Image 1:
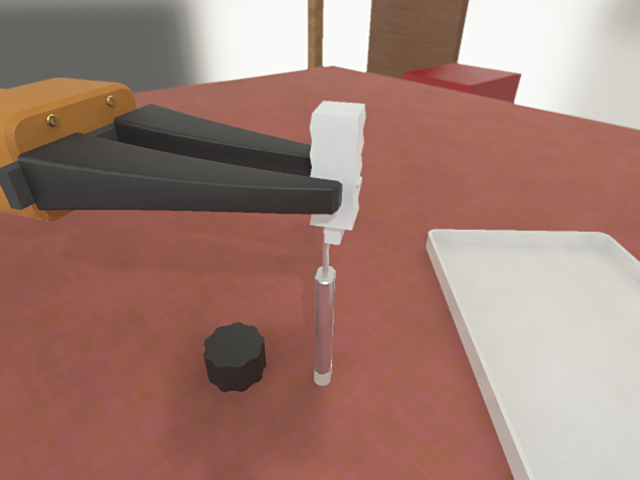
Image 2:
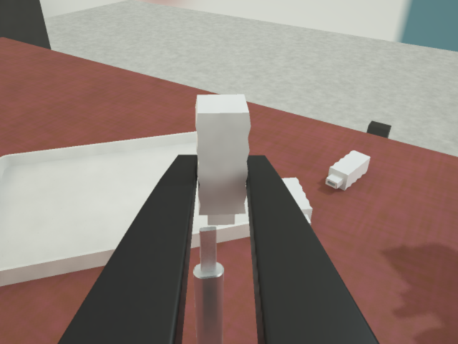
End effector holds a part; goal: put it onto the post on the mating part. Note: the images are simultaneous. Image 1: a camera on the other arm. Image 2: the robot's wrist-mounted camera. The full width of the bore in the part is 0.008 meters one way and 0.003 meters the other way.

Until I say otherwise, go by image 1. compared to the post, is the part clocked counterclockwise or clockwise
clockwise

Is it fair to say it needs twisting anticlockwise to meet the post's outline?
Yes

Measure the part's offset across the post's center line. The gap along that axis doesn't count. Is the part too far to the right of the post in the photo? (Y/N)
Y

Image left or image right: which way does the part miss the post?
Image right

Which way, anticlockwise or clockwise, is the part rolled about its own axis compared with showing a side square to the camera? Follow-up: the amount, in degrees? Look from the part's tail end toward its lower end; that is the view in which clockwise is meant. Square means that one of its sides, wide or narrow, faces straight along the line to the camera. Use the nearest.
clockwise, 10 deg

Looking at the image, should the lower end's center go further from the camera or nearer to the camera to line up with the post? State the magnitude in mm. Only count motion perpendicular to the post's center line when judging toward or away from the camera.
further, 6.6 mm

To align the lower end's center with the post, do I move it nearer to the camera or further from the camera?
further

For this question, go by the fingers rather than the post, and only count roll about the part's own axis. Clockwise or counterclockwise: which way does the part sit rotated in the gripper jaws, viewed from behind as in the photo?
Counterclockwise

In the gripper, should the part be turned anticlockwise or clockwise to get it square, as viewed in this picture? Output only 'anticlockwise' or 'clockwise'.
clockwise

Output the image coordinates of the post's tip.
[326, 229]

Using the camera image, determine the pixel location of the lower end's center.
[334, 237]

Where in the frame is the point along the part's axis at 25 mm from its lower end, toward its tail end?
[336, 184]

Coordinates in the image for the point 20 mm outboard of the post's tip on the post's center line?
[327, 189]

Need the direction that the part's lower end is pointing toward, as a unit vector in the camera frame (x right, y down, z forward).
[-0.01, 0.84, 0.54]

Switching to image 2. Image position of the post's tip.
[207, 228]

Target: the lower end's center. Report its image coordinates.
[220, 220]

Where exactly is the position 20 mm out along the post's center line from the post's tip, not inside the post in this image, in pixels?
[207, 191]

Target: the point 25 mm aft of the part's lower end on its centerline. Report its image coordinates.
[221, 173]

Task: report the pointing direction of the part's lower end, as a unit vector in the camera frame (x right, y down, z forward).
[-0.02, 0.83, 0.56]

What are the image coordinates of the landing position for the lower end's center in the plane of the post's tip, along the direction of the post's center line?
[220, 220]

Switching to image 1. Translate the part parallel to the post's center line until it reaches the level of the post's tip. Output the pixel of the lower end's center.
[334, 237]
